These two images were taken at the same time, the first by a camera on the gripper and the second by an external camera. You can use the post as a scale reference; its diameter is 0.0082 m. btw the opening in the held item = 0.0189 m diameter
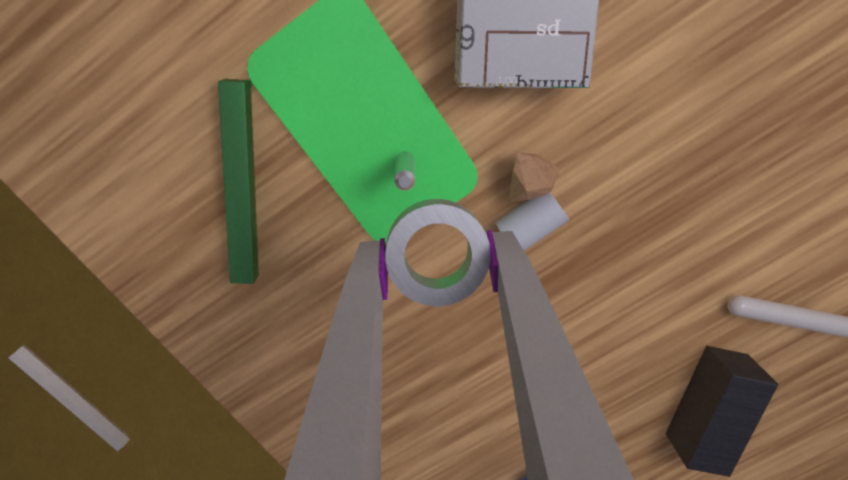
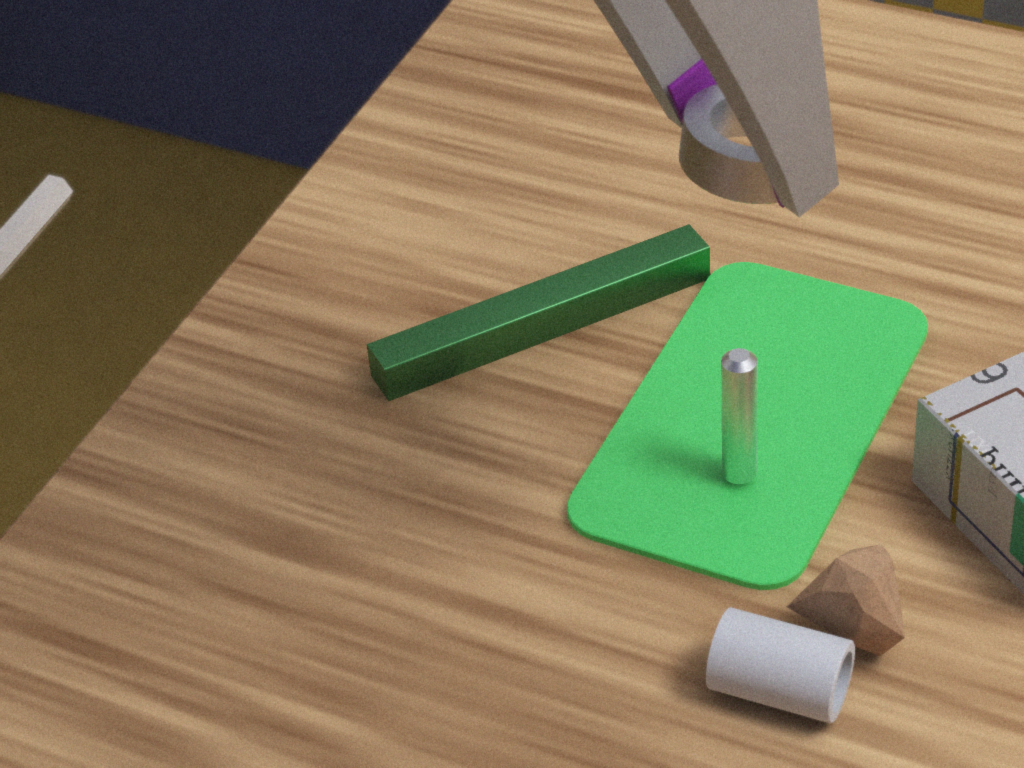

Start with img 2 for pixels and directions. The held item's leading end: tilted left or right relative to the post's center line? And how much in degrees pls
7° left

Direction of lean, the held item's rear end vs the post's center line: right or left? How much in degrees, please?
7° right

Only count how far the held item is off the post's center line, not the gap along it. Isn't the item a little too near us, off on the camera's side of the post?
Yes

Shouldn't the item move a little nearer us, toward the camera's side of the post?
No

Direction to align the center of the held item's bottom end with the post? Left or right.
left

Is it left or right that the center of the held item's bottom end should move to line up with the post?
left

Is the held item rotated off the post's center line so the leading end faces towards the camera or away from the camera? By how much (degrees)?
3° towards

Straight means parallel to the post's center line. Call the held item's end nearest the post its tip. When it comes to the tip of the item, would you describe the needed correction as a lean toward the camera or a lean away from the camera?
Away
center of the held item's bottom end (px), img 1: (435, 247)
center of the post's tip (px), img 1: (404, 181)
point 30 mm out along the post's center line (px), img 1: (404, 204)
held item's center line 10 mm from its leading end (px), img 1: (438, 256)
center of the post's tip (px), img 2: (739, 355)
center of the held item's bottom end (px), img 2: (749, 162)
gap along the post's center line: 62 mm
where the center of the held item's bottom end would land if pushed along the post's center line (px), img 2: (749, 384)
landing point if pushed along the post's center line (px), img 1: (428, 190)
